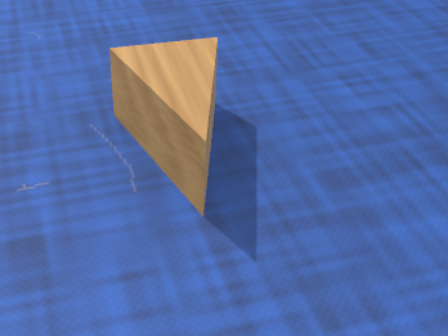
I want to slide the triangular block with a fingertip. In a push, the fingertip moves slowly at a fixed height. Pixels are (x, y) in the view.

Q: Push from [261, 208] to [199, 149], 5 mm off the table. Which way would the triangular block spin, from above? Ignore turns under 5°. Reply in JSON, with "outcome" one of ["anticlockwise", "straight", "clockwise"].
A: {"outcome": "clockwise"}
